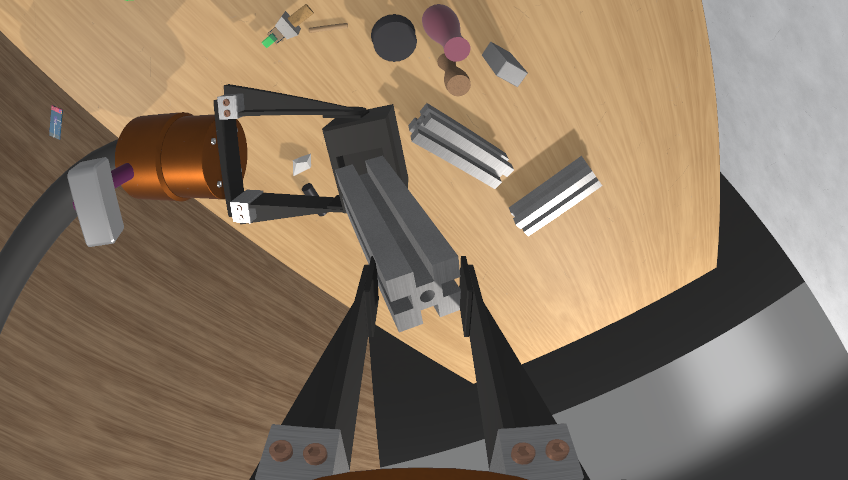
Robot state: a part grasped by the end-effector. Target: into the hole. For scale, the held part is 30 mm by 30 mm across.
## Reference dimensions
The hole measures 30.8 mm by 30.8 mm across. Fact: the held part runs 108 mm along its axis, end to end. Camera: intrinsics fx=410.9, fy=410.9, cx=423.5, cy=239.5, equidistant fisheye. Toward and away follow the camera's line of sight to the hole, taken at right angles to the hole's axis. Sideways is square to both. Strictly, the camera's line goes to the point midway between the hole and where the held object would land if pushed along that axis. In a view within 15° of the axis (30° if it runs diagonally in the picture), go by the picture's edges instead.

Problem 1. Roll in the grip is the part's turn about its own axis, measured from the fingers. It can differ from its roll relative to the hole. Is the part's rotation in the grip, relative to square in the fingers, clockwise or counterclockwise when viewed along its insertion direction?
Counterclockwise
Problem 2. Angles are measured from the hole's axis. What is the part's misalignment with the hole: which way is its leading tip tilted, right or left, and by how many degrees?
Left, 22 degrees
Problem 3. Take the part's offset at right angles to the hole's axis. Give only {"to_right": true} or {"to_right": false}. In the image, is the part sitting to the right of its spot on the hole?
{"to_right": true}
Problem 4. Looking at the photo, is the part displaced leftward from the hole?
No
